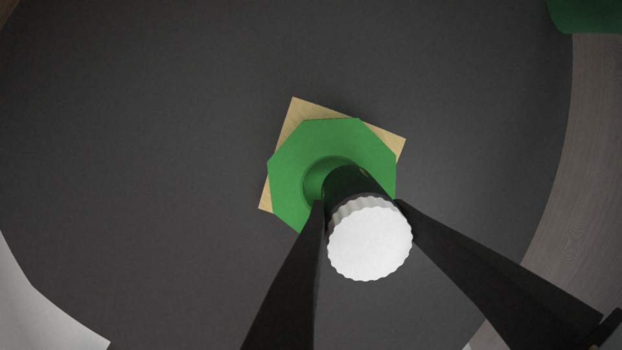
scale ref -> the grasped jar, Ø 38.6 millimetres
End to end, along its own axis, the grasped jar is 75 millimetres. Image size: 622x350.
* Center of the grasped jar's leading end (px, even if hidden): (348,191)
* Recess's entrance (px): (333,188)
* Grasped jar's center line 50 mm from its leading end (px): (361,221)
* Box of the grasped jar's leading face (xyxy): [323, 166, 372, 213]
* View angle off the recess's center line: 18°
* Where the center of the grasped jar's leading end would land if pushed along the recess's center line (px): (346,186)
